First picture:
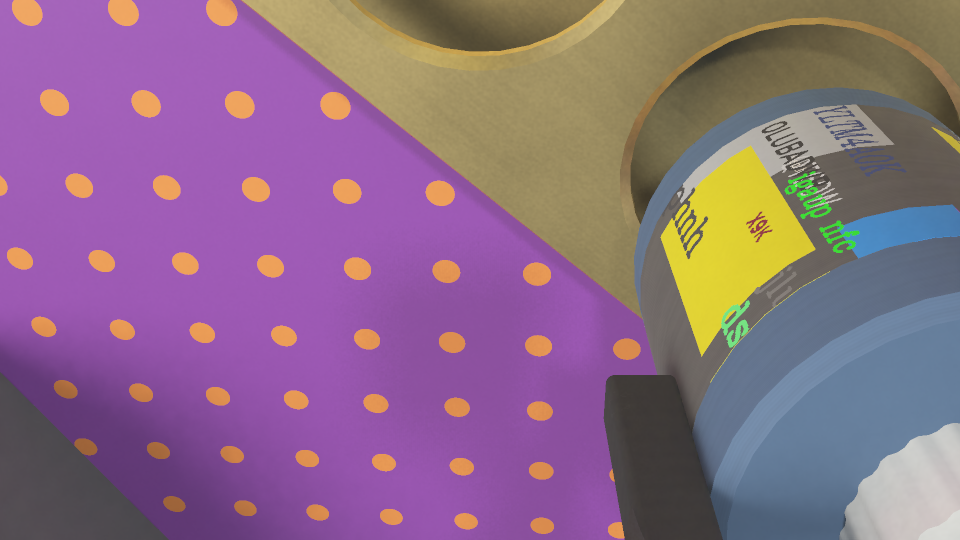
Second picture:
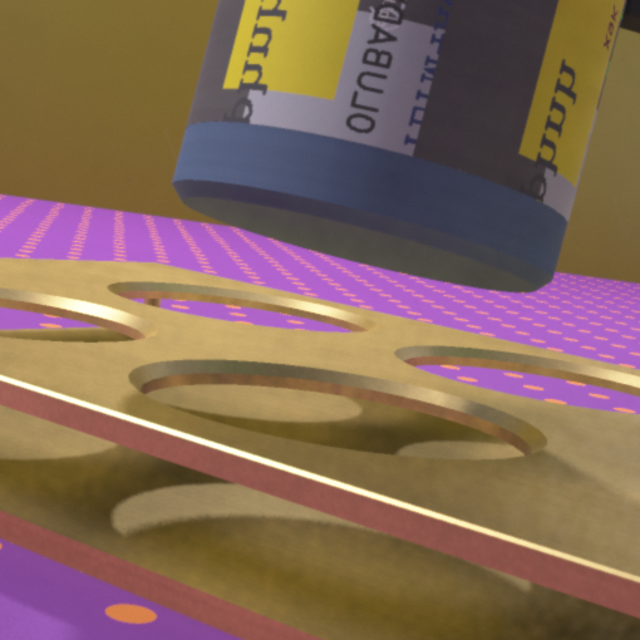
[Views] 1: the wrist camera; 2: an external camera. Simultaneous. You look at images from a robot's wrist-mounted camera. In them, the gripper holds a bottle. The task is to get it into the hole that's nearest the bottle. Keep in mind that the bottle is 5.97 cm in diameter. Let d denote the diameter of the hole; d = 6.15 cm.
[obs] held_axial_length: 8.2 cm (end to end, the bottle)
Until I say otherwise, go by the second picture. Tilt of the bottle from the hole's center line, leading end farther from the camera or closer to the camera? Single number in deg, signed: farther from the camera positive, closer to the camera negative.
-8.9
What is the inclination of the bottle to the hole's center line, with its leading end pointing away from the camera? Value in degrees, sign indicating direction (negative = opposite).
-8.9
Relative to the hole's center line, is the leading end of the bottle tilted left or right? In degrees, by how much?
left, 5.6 deg
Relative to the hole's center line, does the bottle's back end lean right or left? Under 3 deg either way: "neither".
right
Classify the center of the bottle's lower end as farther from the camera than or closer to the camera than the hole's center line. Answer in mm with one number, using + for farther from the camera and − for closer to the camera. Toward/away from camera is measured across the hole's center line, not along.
0.3
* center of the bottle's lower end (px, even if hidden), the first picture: (807, 252)
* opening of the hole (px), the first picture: (793, 182)
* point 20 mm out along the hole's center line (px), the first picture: (807, 240)
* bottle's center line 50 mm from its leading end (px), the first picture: (910, 422)
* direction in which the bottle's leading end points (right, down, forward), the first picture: [0.00, -0.46, 0.89]
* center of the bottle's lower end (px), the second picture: (357, 246)
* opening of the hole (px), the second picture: (336, 403)
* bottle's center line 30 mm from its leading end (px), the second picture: (406, 57)
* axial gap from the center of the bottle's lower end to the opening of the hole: 24.6 mm
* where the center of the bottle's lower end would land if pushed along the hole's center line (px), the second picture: (332, 402)
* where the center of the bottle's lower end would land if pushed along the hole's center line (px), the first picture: (790, 180)
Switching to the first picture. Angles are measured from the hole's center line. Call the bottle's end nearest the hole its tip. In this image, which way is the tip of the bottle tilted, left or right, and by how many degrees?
Left, 9.1 degrees
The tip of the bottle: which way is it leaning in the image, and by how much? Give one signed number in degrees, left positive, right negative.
9.1°
